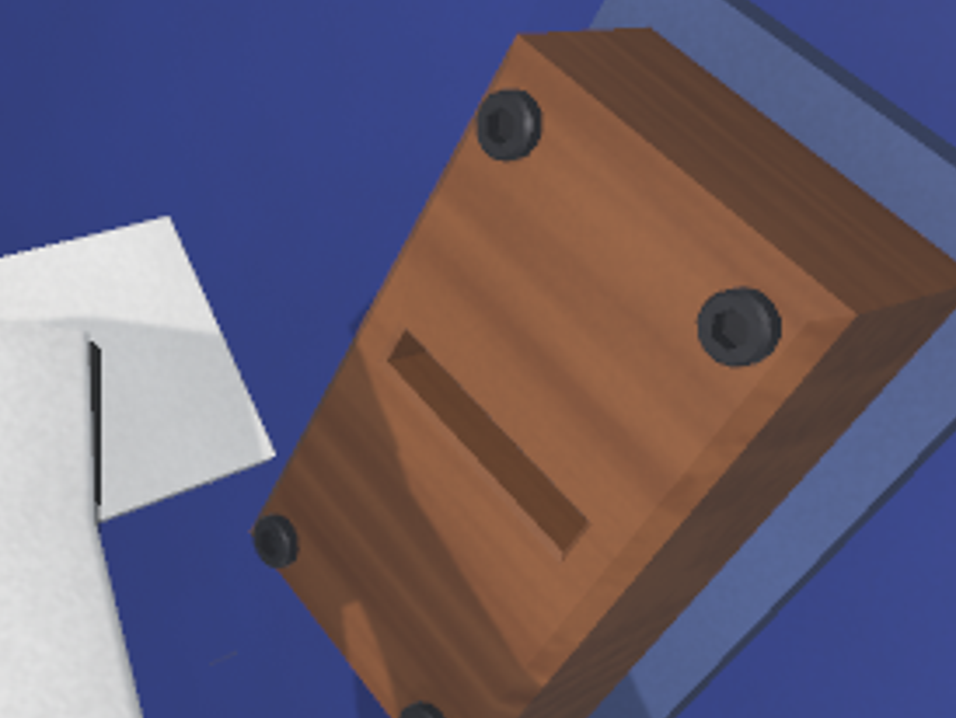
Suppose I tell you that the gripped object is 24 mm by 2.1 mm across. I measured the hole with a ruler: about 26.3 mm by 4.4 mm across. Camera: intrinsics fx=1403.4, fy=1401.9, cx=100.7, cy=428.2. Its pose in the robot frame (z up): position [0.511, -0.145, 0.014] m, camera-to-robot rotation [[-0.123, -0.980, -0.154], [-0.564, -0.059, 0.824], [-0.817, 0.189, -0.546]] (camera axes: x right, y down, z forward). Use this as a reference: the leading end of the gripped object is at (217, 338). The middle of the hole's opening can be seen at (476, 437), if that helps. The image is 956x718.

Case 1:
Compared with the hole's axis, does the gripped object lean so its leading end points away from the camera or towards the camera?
Towards

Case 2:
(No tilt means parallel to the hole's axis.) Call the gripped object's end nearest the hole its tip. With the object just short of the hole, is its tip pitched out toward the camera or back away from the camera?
Out toward the camera

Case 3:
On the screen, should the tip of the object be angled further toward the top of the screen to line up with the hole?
No

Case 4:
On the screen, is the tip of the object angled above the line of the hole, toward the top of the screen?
Yes

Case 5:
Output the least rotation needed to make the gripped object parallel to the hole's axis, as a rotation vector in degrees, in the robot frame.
[3, 5, 0]

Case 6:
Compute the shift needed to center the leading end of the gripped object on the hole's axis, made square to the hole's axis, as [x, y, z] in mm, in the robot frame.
[-12.8, -10.1, 0.0]

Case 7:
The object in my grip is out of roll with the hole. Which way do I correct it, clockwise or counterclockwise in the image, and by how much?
Counterclockwise, by 25°.

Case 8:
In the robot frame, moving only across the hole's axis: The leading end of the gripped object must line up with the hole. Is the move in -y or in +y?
-y

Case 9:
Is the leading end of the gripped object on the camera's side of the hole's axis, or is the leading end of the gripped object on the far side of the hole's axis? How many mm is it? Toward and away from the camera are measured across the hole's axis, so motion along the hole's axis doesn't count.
7.3 mm to the far side

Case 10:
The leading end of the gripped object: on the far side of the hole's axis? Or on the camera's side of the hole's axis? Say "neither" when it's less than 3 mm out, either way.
Far side
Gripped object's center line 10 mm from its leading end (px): (127, 365)
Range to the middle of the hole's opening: 13.7 cm
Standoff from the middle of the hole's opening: 21.6 mm
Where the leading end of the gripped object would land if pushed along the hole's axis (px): (386, 304)
